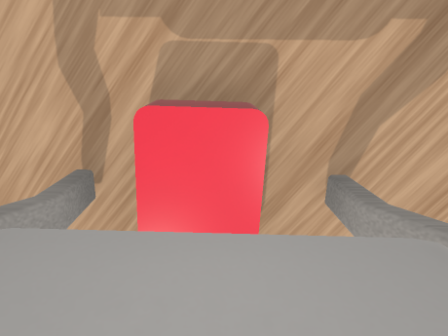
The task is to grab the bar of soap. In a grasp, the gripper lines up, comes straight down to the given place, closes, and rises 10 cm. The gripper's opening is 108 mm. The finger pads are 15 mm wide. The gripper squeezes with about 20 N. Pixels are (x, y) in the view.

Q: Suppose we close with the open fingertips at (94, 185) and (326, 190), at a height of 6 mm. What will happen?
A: It's held firmly, and lifts cleanly.
